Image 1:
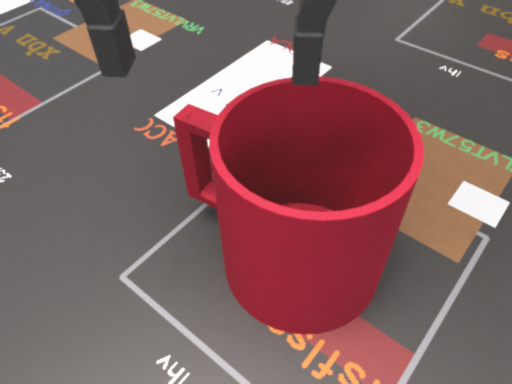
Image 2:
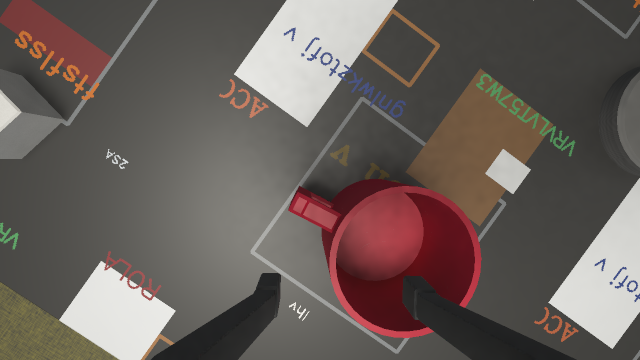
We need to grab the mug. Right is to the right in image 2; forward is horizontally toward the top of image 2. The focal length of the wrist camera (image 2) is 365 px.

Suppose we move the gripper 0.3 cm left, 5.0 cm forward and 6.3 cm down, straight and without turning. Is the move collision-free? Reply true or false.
false
